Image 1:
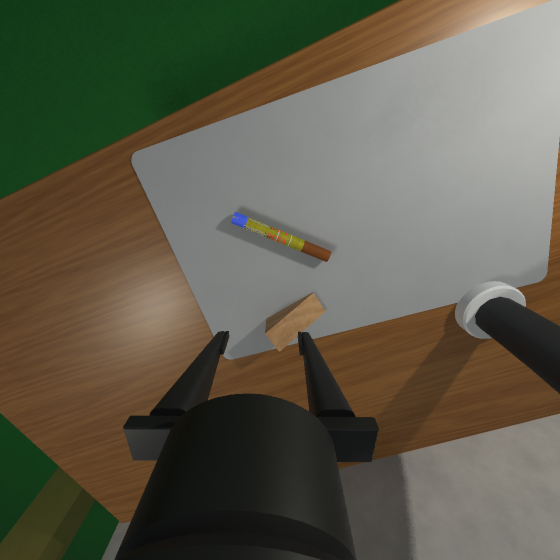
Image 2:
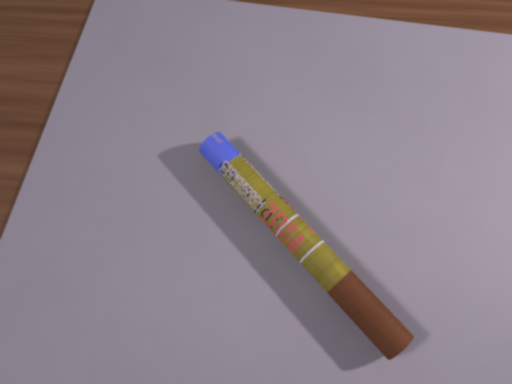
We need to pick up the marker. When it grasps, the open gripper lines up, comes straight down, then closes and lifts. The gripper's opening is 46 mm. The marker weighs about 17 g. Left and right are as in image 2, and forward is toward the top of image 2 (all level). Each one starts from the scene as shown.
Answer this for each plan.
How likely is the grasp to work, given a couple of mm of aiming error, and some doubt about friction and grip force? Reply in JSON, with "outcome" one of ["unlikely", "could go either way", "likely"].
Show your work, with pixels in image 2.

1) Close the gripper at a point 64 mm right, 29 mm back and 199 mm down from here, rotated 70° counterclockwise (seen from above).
Open fingertips: (354, 356) and (419, 287)
Their height above the table: 7 mm
Way in: clear.
The fingers overlap it by 9 mm from their tips.
Width at the pads: 15 mm
Once gripped, the pads press on it head-on.
Weight: about 17 g
Center of mass: (297, 236), 58 mm horizontally from the middle of where it's gripped
The pads can hold that.
Answer: {"outcome": "likely"}

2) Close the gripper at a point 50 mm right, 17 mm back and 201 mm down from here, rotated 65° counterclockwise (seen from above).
Open fingertips: (319, 326) and (390, 267)
Their height above the table: 5 mm
Way in: clear.
The fingers overlap it by 11 mm from their tips.
Width at the pads: 16 mm
Once gripped, the pads press on it head-on.
Weight: about 17 g
Center of mass: (297, 236), 40 mm horizontally from the middle of where it's gripped
The pads can hold that.
Answer: {"outcome": "likely"}

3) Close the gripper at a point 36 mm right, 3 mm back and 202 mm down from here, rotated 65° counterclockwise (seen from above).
Open fingertips: (289, 297) and (359, 241)
Their height above the table: 4 mm
Way in: clear.
The fingers overlap it by 12 mm from their tips.
Width at the pads: 15 mm
Once gripped, the pads press on it head-on.
Weight: about 17 g
Center of mass: (297, 236), 21 mm horizontally from the middle of where it's gripped
The pads can hold that.
Answer: {"outcome": "likely"}

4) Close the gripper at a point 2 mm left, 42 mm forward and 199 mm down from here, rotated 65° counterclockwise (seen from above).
Open fingertips: (214, 208) and (282, 158)
Their height above the table: 7 mm
Way in: clear.
The fingers overlap it by 9 mm from their tips.
Width at the pads: 15 mm
Once gripped, the pads press on it head-on.
Weight: about 17 g
Center of mass: (297, 236), 39 mm horizontally from the middle of where it's gripped
The pads can hold that.
Answer: {"outcome": "likely"}

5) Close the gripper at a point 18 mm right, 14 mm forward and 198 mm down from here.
Open fingertips: (248, 213) and (330, 253)
Their height above the table: 9 mm
Way in: a finger hits the marker at (331, 255).
Answer: {"outcome": "unlikely"}
